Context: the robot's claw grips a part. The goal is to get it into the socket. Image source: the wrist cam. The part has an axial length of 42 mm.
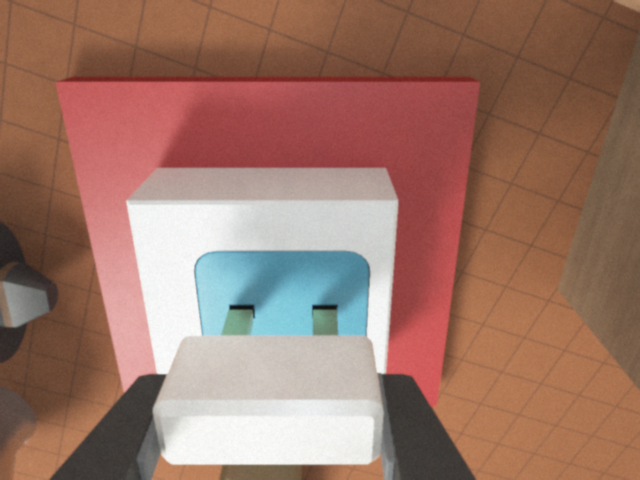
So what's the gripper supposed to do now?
It's lined up and straight, so push it straight in.
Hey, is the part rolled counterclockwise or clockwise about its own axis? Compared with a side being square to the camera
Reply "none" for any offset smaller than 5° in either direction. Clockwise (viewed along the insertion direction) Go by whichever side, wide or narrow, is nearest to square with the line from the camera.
counterclockwise
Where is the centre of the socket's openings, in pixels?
(283, 311)
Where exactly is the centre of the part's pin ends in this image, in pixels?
(283, 315)
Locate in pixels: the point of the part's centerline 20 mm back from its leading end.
(277, 365)
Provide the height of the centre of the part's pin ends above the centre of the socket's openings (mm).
1.8
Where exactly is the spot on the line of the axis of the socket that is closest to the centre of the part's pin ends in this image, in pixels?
(283, 315)
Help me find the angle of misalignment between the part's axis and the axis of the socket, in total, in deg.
0
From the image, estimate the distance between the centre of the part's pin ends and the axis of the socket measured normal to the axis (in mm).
0.1
